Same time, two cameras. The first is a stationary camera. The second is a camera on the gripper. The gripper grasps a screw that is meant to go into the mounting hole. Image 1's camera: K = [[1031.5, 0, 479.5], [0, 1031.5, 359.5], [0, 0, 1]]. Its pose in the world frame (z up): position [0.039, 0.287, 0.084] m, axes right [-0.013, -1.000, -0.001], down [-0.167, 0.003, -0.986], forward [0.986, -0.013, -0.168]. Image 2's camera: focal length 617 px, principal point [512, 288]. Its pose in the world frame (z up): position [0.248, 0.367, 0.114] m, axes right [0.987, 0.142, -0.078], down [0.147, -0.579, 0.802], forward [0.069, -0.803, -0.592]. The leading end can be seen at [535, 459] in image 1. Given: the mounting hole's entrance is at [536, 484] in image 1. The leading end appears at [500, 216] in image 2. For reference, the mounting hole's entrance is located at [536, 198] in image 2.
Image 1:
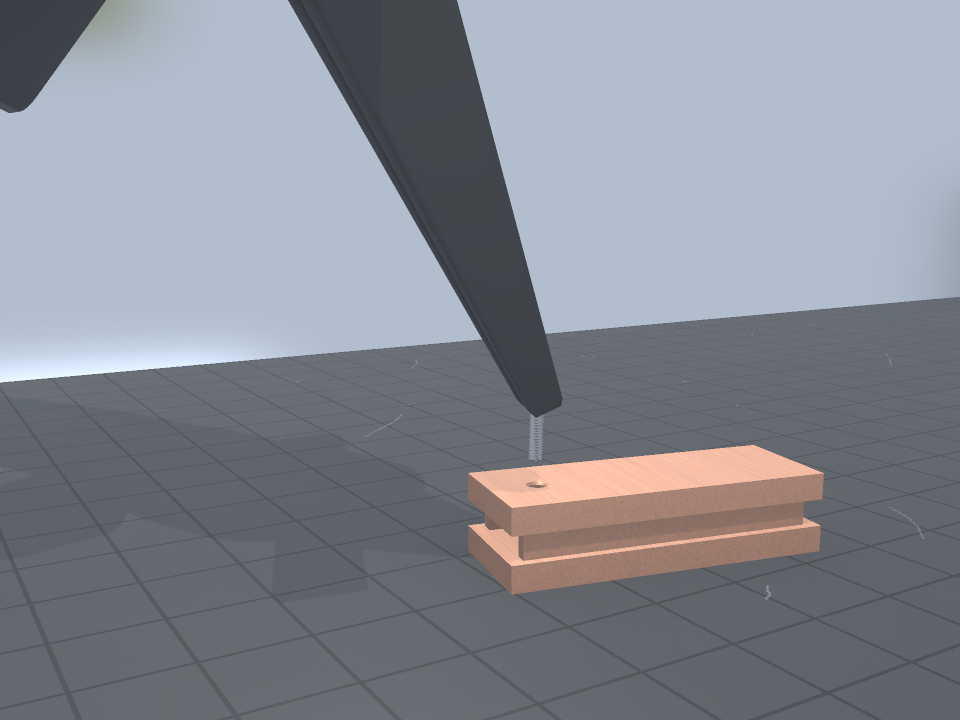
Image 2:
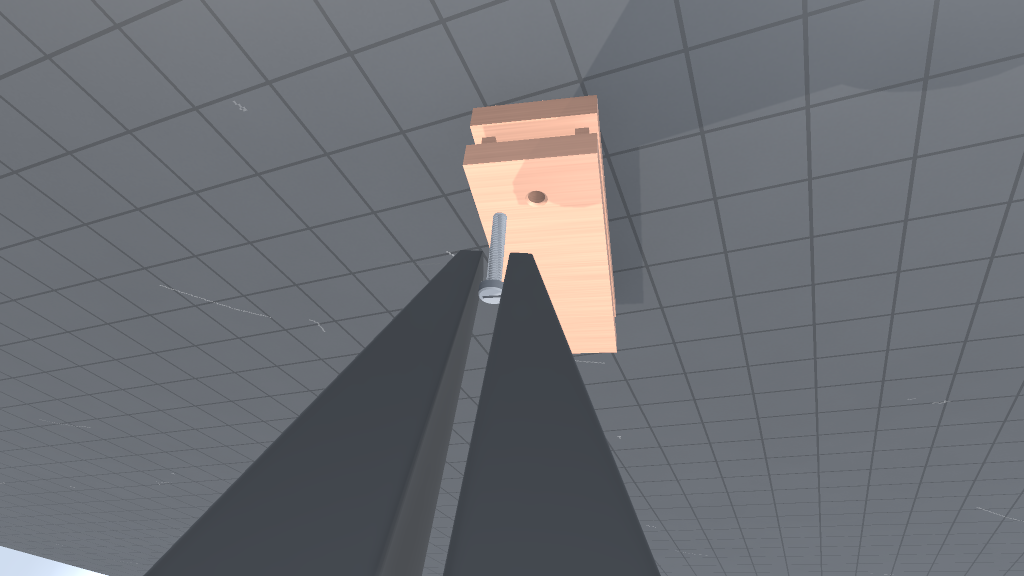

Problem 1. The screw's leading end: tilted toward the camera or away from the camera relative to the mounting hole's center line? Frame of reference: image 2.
toward
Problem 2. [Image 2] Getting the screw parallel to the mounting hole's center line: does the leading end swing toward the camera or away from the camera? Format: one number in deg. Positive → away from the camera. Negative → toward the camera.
+2
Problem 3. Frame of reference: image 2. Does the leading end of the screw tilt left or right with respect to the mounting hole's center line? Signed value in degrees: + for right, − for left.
-1
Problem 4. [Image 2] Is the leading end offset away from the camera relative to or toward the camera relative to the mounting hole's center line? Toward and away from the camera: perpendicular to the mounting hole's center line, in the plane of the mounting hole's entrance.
toward
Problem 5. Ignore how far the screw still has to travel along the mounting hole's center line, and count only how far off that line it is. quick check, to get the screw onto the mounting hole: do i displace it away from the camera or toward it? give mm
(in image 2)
away from the camera, 1.6 mm
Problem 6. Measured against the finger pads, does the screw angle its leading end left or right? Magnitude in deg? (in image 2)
left, 1°
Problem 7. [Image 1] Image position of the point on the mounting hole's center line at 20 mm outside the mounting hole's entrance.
[537, 396]
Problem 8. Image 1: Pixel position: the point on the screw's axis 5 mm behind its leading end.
[536, 436]
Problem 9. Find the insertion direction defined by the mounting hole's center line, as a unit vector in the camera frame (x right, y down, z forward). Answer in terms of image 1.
[0.00, 0.99, 0.17]
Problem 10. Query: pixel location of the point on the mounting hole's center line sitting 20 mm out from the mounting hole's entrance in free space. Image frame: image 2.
[530, 271]
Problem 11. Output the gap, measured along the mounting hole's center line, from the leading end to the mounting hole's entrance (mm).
7.7 mm
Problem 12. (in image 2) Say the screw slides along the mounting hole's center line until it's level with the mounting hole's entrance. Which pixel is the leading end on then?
[503, 190]
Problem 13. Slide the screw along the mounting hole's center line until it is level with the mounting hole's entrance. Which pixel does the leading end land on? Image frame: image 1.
[534, 494]
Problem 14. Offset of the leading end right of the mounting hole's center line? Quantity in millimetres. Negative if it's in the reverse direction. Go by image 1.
-0.5
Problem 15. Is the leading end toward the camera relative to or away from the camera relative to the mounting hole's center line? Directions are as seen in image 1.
toward
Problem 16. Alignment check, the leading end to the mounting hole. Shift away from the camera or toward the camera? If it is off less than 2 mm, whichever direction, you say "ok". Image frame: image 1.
away
